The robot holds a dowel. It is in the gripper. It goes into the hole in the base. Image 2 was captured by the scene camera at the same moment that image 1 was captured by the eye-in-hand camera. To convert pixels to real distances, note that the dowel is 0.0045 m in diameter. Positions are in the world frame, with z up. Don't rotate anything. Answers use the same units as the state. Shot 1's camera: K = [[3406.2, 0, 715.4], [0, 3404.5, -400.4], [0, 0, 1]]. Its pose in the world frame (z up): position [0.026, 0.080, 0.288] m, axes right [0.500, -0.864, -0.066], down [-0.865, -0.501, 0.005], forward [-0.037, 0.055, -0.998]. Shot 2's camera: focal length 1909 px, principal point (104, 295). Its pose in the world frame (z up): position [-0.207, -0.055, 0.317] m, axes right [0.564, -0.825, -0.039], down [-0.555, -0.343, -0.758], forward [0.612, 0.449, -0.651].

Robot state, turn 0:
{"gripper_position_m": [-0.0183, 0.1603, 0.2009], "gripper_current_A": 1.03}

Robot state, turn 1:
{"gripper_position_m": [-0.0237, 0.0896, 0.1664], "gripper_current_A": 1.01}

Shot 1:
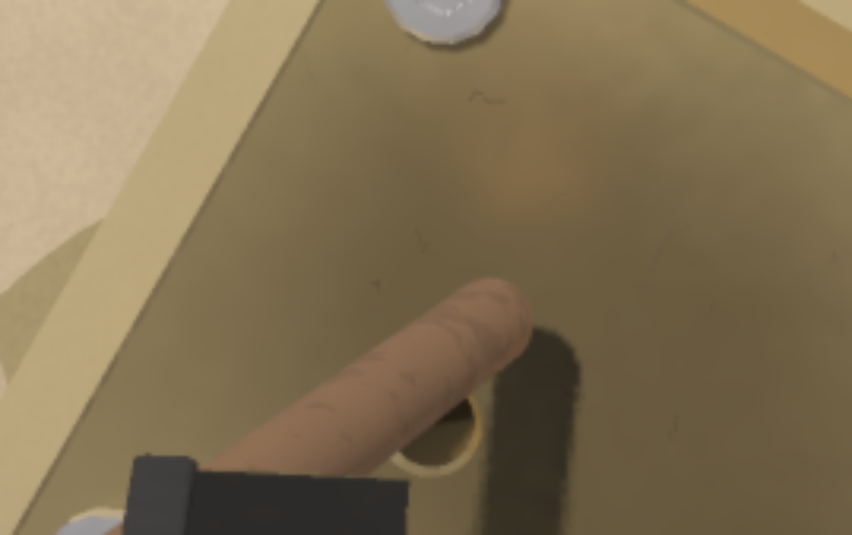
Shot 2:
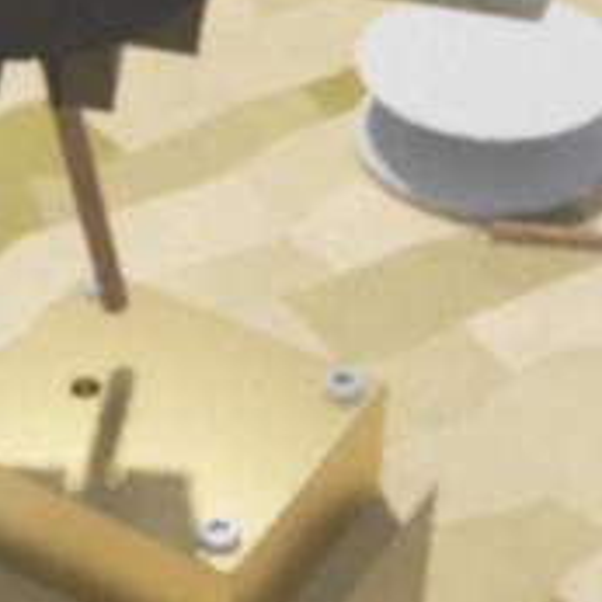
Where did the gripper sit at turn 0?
[-0.0183, 0.1603, 0.2009]

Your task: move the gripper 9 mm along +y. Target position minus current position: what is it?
[0.0000, 0.0090, 0.0000]
